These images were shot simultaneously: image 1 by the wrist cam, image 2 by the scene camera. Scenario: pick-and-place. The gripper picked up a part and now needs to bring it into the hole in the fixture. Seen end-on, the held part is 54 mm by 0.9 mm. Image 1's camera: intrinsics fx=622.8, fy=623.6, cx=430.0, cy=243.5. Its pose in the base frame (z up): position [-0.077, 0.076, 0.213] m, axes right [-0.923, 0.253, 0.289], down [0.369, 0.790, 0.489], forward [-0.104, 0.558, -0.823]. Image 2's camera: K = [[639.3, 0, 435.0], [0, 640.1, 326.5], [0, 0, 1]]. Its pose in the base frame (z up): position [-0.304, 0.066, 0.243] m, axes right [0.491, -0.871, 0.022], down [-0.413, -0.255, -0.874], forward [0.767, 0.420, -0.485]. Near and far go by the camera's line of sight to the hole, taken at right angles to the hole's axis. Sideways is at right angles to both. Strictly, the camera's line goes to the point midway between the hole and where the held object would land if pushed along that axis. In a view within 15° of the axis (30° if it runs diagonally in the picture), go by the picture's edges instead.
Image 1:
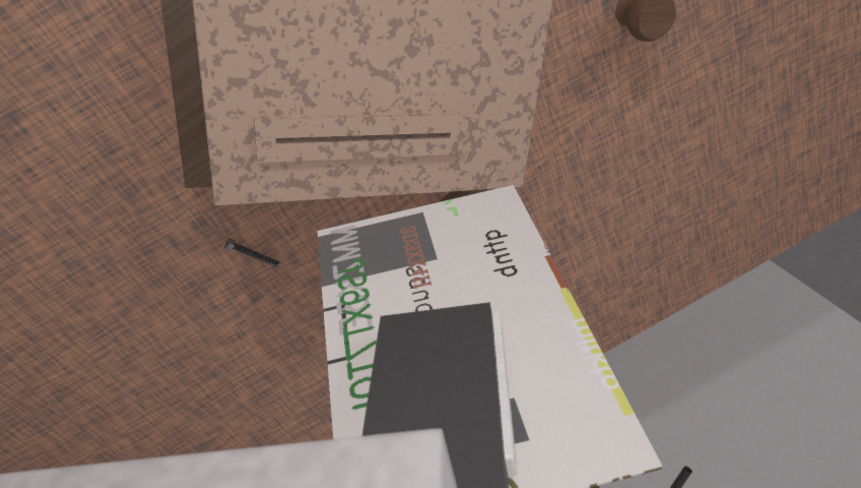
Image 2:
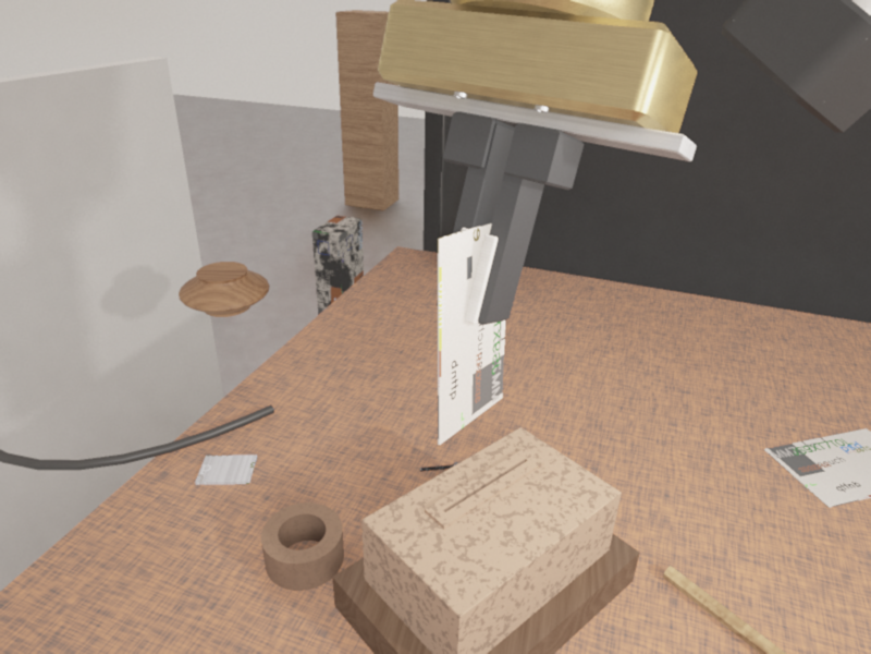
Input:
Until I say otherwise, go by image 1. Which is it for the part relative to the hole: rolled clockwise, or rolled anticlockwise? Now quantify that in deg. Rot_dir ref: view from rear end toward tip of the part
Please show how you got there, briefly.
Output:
Across its tip, its midline runs from (322, 230) to (508, 187)
Matched to the hole, that would run from (319, 210) to (506, 207)
So it's rolled about 15° anticlockwise
Final answer: Anticlockwise, 15°

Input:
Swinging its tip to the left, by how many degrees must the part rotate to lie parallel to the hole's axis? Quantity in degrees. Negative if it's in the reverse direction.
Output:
9

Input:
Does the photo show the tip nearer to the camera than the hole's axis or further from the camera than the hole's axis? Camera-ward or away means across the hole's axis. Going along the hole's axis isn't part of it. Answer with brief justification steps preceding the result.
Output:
Image 1: tip at (416, 208), hole at (366, 138)
Image 2: tip at (472, 419), hole at (487, 484)
Let g be the gap along the axis, d the offset away from image 1's camera, and s the offset to the right in image 1
s ≈ 1.8 mm
In image 1 it looks 22.6 mm out along the axis: 0.4 g + 0.92 d - 0.01 s = 22.6
In image 2 it looks 27.0 mm out along the axis: 0.74 g + 0.13 d - 0.66 s = 27.0
Solving: g = 36.6 mm, d = 8.7 mm
Final answer: Further

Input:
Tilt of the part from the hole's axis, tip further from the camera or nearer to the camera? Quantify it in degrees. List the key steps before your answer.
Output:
If it were straight, the part would be seen about 31° from end-on
It's seen about 36° from end-on
Its rear end leans 36 - 31 = 5° further from the camera, so its tip points nearer to the camera
Final answer: Nearer, 5°

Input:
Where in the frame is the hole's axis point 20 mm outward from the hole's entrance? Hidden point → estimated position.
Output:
(381, 162)

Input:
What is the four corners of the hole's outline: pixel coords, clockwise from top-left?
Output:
(277, 138), (449, 132), (448, 138), (277, 143)

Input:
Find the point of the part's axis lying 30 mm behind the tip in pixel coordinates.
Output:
(437, 282)

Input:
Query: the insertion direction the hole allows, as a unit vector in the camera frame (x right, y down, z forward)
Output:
[-0.29, -0.49, 0.82]

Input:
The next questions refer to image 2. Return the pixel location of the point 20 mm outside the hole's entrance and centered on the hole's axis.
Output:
(490, 451)

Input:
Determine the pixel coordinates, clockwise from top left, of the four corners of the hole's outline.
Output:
(443, 509), (524, 459), (527, 460), (446, 512)

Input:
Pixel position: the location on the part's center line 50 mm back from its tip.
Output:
(474, 312)

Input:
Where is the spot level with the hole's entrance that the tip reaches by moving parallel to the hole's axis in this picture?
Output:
(468, 482)

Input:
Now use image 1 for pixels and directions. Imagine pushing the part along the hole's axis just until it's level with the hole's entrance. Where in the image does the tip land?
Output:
(385, 157)
